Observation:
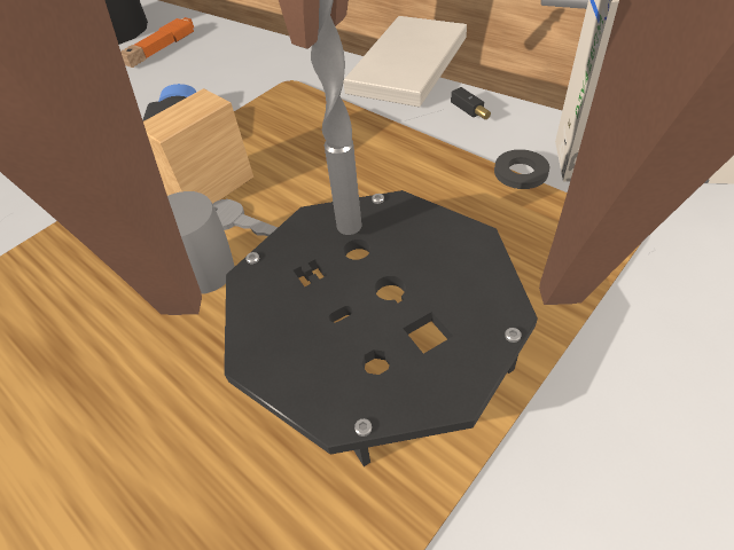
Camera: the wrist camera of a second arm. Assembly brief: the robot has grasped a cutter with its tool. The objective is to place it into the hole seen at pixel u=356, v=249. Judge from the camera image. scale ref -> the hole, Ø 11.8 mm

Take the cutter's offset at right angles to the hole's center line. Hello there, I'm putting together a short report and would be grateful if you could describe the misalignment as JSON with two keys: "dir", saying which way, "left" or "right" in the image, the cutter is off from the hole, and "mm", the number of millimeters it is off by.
{"dir": "left", "mm": 1.8}
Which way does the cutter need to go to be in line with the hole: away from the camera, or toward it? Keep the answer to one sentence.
It needs to go toward the camera.
